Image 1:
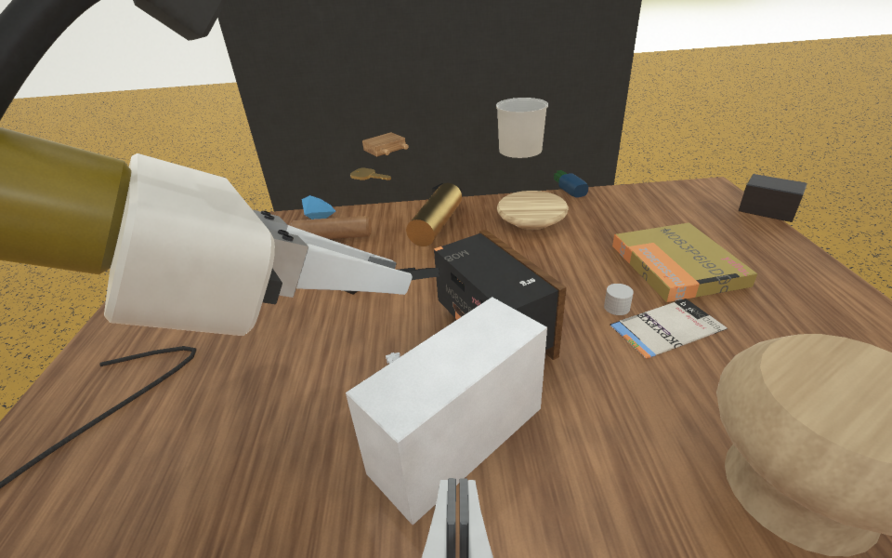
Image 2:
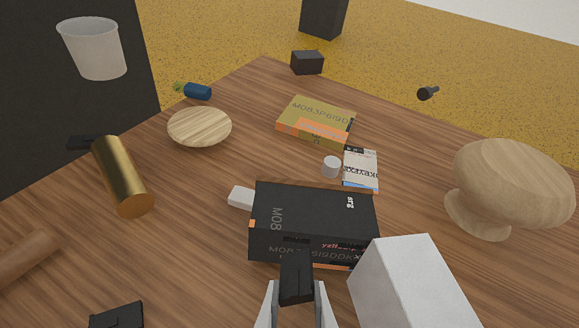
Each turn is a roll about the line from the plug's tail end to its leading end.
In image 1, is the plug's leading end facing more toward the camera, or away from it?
away

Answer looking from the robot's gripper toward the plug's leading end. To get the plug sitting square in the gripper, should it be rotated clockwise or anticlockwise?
clockwise

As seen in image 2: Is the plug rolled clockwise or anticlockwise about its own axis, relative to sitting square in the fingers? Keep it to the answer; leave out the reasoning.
anticlockwise

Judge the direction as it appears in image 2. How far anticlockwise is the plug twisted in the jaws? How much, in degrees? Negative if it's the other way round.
20.1
